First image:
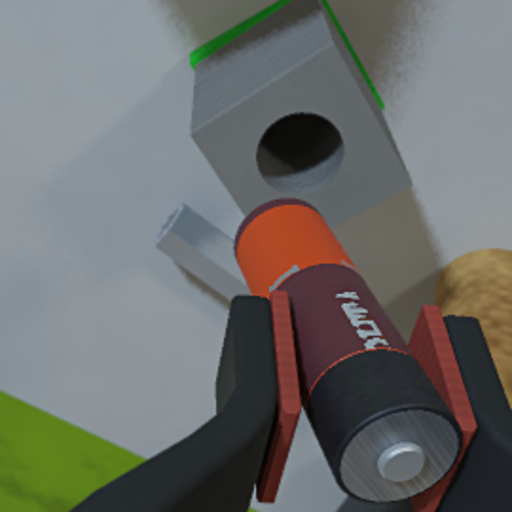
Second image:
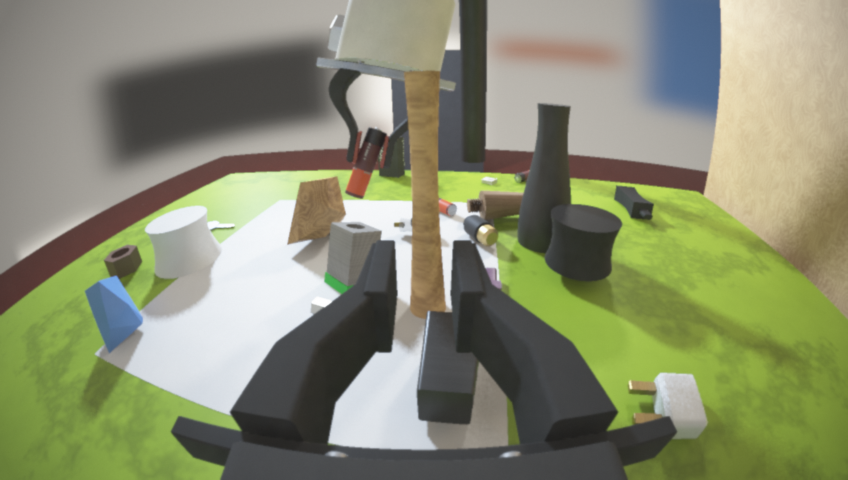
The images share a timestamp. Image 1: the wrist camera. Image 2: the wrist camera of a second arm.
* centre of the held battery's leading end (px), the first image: (279, 239)
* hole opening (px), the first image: (299, 154)
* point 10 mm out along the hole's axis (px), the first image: (304, 178)
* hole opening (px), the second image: (355, 226)
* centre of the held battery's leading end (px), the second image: (353, 195)
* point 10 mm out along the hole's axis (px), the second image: (357, 213)
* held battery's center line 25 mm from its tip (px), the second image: (365, 163)
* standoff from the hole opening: 23.3 mm
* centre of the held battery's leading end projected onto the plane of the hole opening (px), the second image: (350, 227)
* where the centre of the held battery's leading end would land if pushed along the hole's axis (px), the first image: (272, 178)
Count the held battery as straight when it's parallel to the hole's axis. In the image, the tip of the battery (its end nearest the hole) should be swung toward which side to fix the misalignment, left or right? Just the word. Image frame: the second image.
right
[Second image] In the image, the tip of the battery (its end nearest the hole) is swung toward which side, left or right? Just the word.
left
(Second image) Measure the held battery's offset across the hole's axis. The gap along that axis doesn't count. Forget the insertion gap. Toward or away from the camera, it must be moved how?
Away from the camera
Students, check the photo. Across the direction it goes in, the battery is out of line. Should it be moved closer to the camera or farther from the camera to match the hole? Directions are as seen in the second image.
Farther
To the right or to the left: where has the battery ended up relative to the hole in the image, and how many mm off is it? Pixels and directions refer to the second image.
To the left, 4.1 mm
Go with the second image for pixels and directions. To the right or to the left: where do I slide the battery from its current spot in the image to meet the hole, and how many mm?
To the right, 4.1 mm
